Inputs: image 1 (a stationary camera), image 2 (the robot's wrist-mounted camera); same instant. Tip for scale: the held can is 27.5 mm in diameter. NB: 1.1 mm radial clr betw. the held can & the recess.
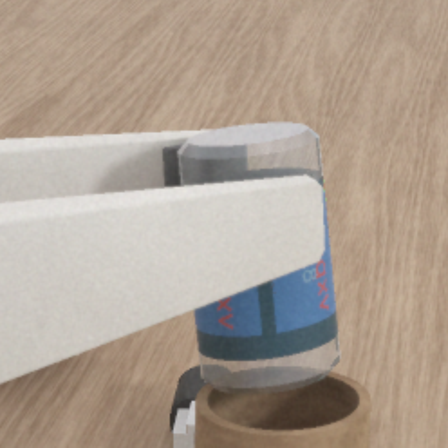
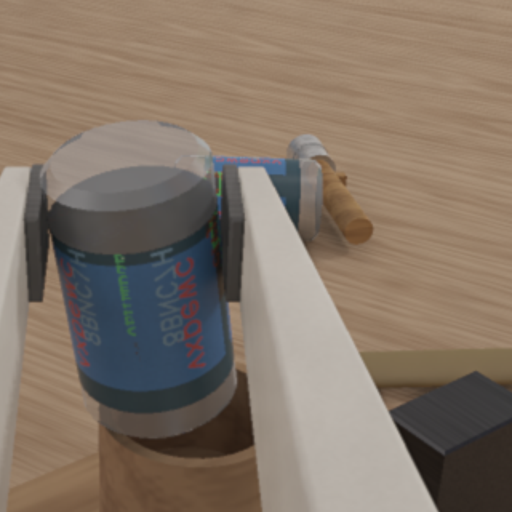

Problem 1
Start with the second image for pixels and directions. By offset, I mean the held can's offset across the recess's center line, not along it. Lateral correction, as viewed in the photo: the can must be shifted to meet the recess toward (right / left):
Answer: Right
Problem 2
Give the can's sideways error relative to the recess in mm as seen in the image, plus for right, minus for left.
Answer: -6 mm
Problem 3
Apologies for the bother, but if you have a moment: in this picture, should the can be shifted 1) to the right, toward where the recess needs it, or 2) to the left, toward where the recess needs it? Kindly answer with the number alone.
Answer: 1
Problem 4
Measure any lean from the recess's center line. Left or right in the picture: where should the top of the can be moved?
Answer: Right
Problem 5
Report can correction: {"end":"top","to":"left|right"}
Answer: {"end":"top","to":"right"}
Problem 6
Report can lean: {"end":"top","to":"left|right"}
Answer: {"end":"top","to":"left"}
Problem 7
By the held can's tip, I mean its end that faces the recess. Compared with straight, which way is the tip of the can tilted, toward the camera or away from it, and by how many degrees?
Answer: Away from the camera, 5°
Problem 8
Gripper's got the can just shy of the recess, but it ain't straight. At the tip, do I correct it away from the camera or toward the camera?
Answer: Toward
